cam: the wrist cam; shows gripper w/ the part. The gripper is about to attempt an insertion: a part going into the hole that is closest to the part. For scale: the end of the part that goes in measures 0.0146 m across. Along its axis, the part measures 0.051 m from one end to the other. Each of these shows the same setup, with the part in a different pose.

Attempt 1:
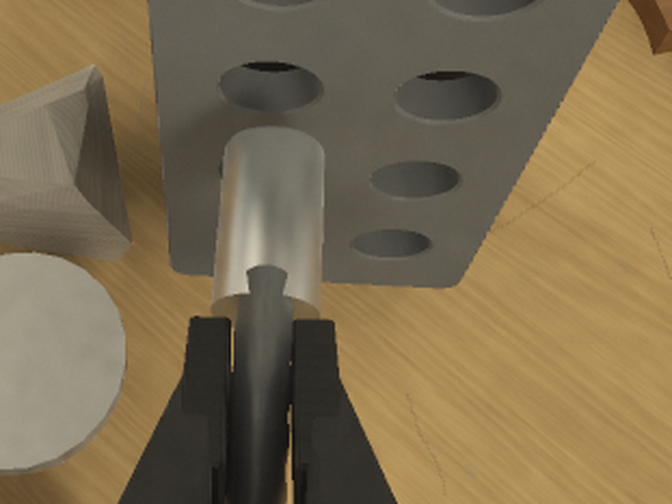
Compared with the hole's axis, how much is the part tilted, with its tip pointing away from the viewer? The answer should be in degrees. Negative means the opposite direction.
3
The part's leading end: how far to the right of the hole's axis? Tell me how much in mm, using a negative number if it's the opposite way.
1.0
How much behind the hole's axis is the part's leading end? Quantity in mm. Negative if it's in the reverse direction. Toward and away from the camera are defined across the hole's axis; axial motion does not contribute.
2.5
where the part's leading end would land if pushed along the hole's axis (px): [276, 98]

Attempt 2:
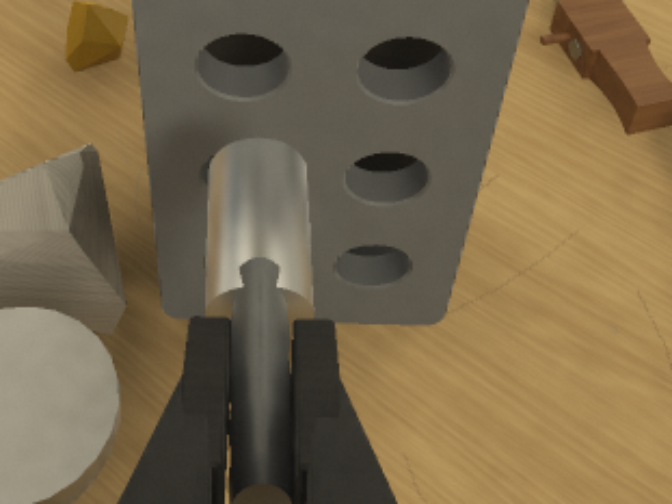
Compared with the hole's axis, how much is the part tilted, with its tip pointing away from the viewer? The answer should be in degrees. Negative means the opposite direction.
0
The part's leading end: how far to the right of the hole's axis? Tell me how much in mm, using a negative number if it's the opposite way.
2.7
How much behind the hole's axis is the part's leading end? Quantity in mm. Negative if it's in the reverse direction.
0.0
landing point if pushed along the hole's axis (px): [259, 69]

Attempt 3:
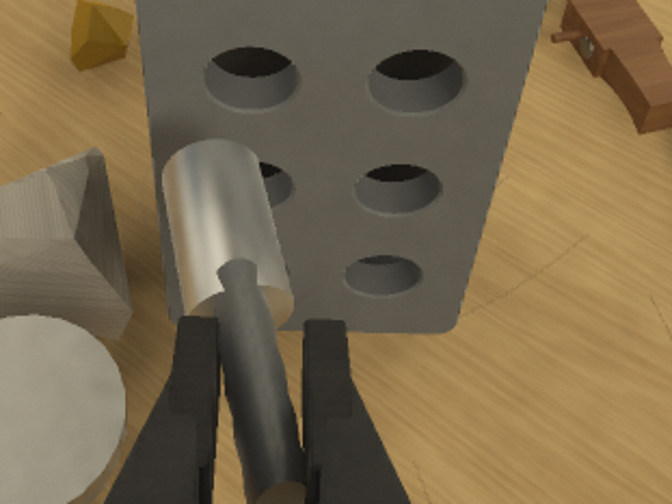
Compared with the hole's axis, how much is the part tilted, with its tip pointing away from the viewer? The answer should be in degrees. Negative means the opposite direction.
1
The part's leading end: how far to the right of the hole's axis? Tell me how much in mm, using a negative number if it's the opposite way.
-5.8
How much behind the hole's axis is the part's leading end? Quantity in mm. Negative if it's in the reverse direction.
1.1
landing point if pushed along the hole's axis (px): [214, 84]

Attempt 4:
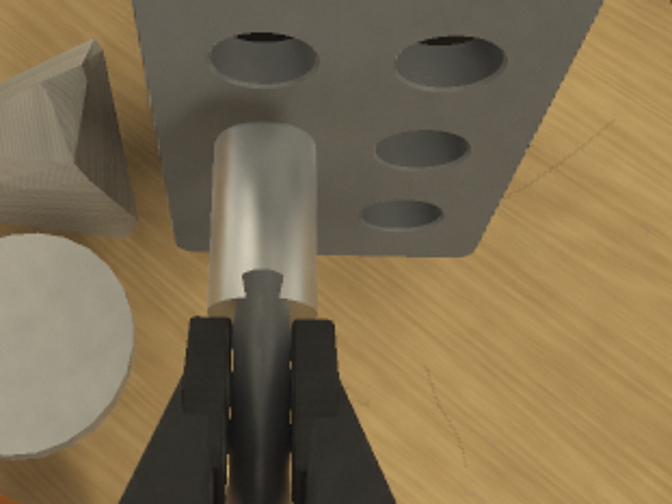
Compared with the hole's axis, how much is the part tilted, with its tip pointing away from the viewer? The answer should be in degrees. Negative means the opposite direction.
0
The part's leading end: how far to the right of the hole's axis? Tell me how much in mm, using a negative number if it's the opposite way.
0.5
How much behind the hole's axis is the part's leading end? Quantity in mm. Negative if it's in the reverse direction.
8.3
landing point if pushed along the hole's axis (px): [266, 89]

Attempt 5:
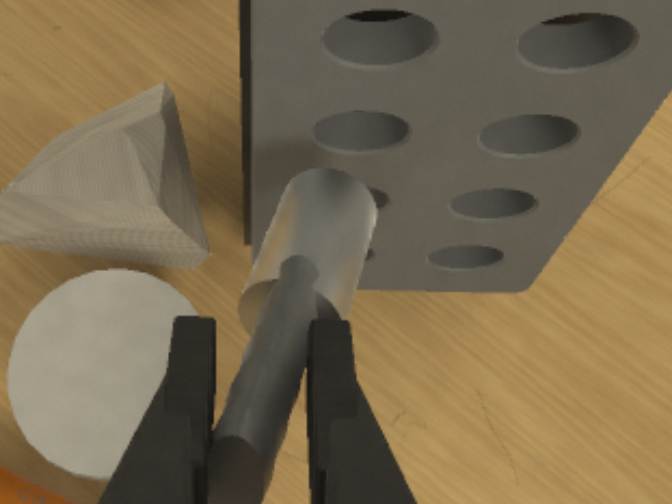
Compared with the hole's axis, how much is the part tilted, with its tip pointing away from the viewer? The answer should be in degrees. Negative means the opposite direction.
29
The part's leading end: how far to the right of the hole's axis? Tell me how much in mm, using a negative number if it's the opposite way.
-4.9
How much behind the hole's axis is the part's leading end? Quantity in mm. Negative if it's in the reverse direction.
0.5
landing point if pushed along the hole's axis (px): [329, 135]

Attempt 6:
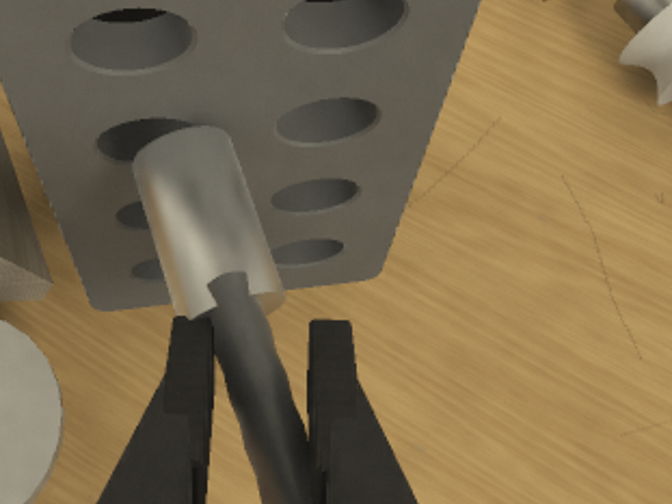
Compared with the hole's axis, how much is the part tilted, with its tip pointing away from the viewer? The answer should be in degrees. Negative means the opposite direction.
0
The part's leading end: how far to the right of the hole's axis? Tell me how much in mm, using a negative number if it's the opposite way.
4.4
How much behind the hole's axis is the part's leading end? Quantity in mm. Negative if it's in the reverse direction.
-1.4
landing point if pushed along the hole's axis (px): [178, 136]

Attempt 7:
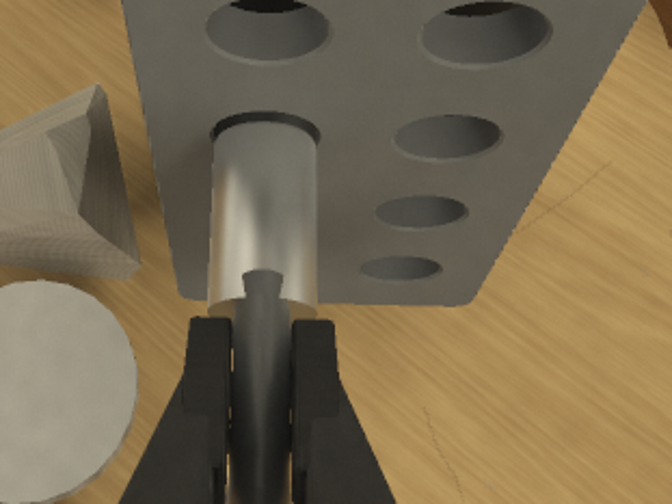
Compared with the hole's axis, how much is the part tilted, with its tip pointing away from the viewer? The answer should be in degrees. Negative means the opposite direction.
0
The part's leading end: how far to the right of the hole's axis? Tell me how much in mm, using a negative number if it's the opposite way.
0.0
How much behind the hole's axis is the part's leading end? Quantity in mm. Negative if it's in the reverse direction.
0.0
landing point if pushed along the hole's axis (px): [265, 136]

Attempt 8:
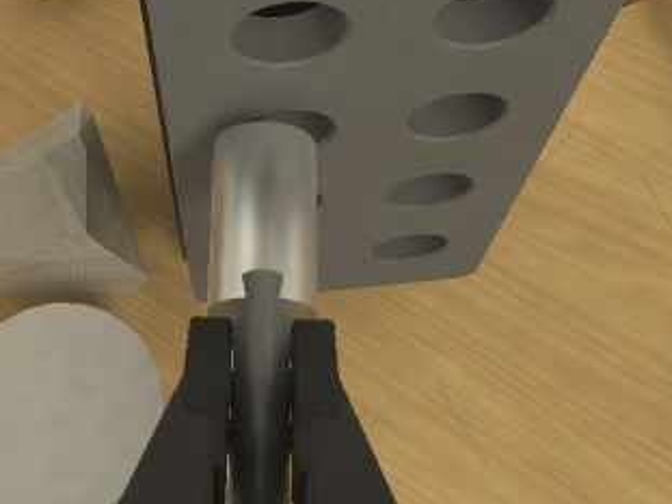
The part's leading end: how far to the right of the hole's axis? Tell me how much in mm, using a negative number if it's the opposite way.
-2.9
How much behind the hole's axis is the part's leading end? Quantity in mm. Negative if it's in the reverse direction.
-5.1
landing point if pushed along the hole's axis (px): [262, 122]
